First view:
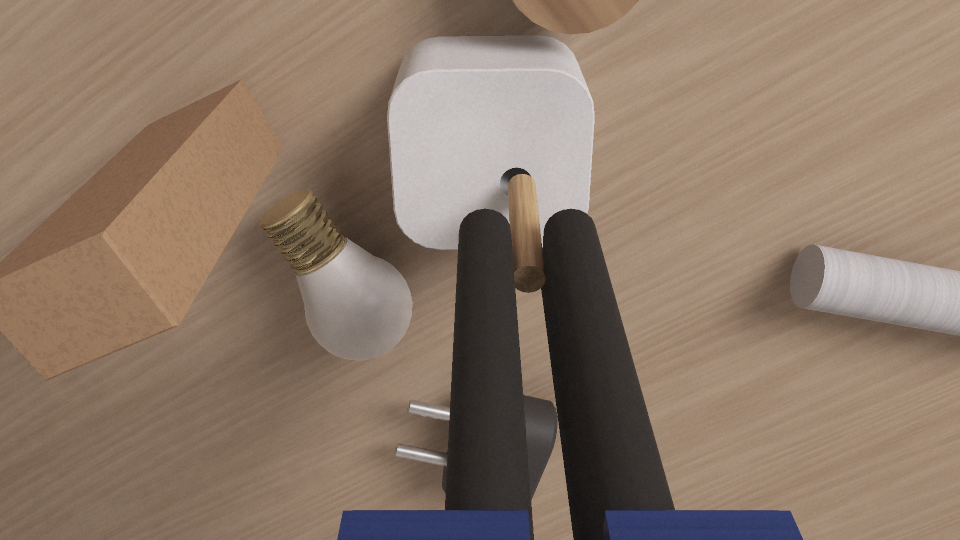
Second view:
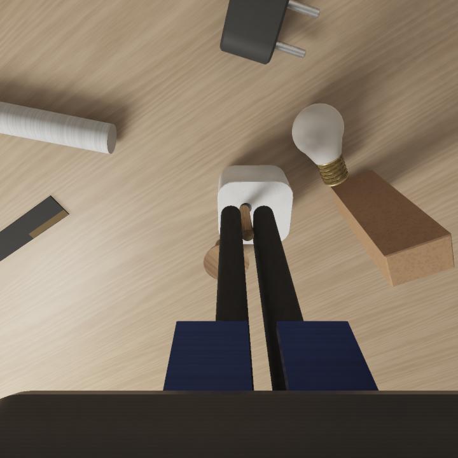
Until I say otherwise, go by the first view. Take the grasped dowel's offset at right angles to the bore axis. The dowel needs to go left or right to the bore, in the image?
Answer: Left
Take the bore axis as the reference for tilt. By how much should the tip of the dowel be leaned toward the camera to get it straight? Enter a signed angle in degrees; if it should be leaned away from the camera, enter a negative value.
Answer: -6°
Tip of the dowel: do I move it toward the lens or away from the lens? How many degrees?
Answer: Away from the lens, 6°
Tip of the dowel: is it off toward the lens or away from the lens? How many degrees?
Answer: Toward the lens, 6°
